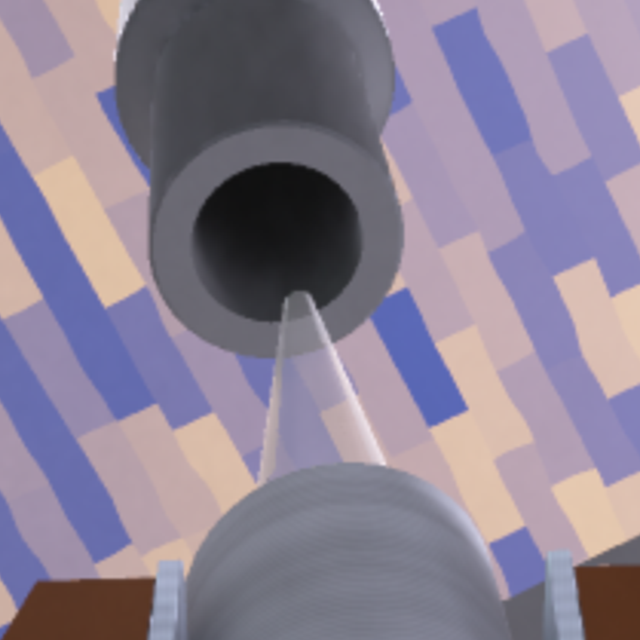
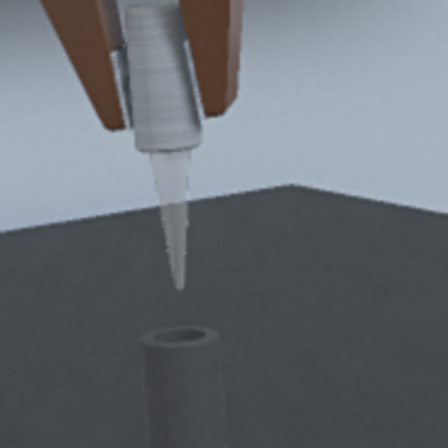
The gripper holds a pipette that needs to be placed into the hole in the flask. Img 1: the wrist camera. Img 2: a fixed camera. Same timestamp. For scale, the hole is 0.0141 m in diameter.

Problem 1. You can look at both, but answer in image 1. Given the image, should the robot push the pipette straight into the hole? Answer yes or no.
Yes. It's lined up and straight, so guide it straight in.
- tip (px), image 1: [298, 304]
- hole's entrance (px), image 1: [277, 243]
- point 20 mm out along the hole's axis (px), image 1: [292, 354]
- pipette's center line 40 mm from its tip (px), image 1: [342, 621]
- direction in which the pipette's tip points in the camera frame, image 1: [-0.14, -0.24, 0.96]
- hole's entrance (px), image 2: [179, 335]
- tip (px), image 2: [179, 288]
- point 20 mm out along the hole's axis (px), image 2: [174, 262]
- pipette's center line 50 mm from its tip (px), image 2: [165, 99]
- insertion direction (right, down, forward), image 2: [0.09, 0.97, 0.21]
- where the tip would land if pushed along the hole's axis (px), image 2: [183, 335]
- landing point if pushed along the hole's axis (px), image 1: [288, 237]
